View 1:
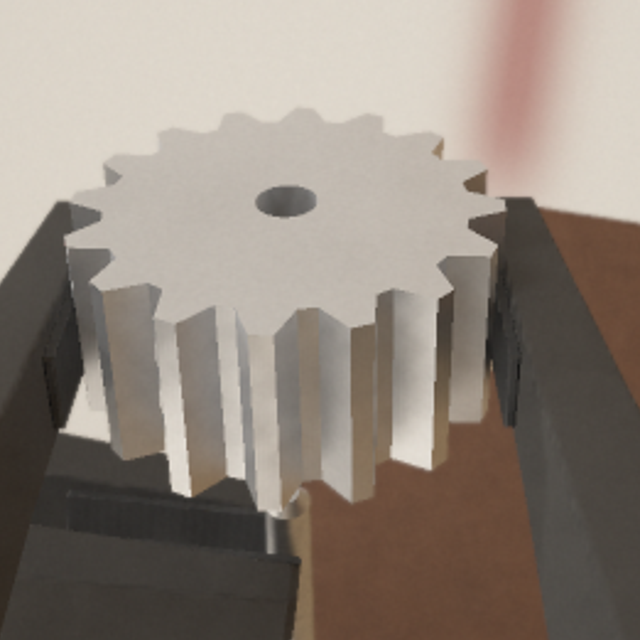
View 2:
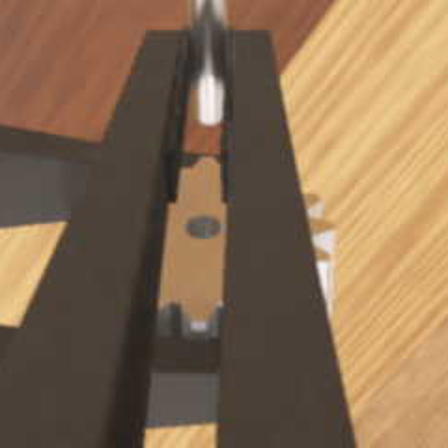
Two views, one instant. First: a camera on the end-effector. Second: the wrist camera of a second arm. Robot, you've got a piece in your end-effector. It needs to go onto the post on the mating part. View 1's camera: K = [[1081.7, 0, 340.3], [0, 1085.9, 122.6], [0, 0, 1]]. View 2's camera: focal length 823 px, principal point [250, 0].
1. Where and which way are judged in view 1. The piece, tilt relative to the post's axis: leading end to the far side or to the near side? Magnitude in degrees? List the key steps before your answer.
If it were straight, the piece would be seen about 52° from end-on
It's seen about 52° from end-on
Its rear end leans 52 - 52 = 0°
=> 0 degrees
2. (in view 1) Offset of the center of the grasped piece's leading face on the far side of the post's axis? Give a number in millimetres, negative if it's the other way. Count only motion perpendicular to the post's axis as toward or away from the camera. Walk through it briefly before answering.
View 1: leading end at [292, 357], post at [286, 492]
View 2: leading end at [203, 227], post at [209, 120]
Let g be the gap along the axis, d the offset away from view 1's camera, and s the offset to the right in view 1
s ≈ 1.4 mm
In view 1 it looks 15.9 mm out along the axis: 0.71 g + 0.71 d = 15.9
In view 2 it looks -1.6 mm across the axis (right is positive): 0.99 d + 0.16 s = -1.6
Solving: g = 24.2 mm, d = -1.8 mm
=> -1.8
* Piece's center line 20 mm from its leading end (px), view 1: [287, 218]
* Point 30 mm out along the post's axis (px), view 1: [279, 310]
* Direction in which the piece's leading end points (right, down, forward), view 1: [0.01, 0.90, 0.44]
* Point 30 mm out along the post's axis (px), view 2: [212, 257]
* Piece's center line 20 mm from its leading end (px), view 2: [205, 309]
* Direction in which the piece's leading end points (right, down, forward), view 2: [0.00, -0.93, -0.36]
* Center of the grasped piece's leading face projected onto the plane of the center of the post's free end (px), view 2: [201, 116]
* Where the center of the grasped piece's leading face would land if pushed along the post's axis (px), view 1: [297, 502]
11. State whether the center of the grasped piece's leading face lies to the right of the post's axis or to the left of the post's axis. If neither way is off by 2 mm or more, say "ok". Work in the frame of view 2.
ok
